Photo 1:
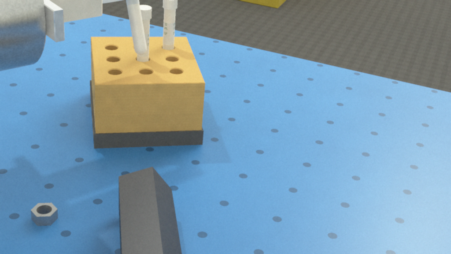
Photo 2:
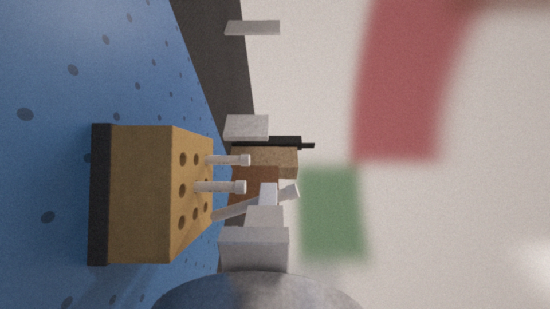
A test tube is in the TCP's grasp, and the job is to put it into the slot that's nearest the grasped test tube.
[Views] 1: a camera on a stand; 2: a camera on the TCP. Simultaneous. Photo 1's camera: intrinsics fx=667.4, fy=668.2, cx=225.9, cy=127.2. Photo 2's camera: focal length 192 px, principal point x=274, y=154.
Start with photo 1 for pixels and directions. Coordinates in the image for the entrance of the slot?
x=145, y=71
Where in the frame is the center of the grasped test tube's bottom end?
x=141, y=54
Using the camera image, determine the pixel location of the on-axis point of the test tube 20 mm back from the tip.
x=136, y=24
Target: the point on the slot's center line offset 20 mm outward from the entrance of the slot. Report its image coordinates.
x=146, y=44
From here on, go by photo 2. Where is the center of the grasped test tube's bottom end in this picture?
x=211, y=217
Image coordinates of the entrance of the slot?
x=195, y=214
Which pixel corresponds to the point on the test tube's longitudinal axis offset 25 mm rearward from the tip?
x=241, y=207
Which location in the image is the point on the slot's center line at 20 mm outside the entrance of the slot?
x=221, y=214
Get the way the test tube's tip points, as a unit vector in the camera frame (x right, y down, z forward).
[-0.93, 0.33, 0.16]
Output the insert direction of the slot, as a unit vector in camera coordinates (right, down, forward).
[-1.00, 0.00, 0.01]
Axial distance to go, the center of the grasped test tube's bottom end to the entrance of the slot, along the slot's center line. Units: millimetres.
13.0 mm
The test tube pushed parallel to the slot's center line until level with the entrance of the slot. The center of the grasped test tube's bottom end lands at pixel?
x=193, y=217
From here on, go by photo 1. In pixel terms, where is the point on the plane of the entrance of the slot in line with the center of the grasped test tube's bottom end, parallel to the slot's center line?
x=141, y=72
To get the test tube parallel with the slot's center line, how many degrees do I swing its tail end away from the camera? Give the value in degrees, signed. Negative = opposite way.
-18
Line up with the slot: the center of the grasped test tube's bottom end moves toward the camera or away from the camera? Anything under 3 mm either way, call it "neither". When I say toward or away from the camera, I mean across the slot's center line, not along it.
neither
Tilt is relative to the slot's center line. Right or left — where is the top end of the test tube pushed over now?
It is pushed over to the left.
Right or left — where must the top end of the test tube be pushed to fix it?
It must be pushed to the right.
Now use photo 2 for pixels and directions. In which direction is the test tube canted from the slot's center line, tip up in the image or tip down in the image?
Down
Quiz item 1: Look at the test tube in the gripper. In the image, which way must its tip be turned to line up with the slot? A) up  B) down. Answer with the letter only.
A
